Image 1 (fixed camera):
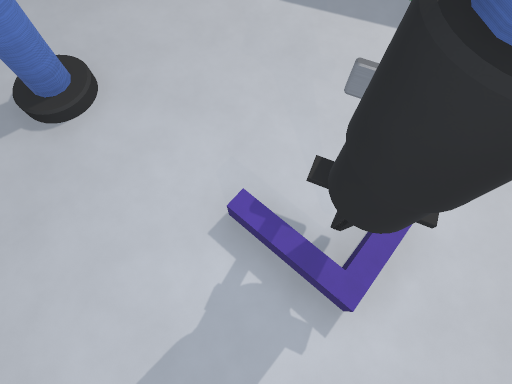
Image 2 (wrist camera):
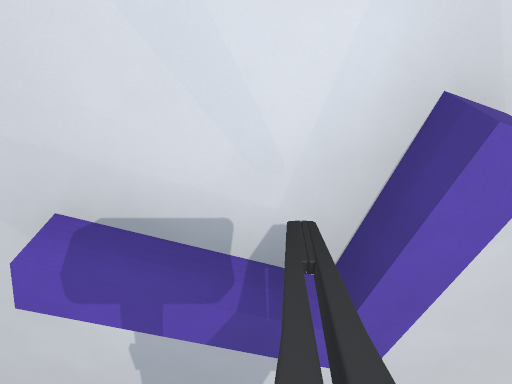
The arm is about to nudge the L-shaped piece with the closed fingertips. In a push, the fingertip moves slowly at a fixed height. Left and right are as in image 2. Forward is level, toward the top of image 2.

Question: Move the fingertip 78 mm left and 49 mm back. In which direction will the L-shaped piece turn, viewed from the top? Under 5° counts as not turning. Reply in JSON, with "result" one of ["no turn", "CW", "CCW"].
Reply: {"result": "CCW"}

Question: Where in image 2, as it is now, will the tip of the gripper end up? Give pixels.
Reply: [118, 311]

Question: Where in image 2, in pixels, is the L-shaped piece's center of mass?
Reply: [286, 274]

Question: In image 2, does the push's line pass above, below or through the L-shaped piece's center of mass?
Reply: Above it
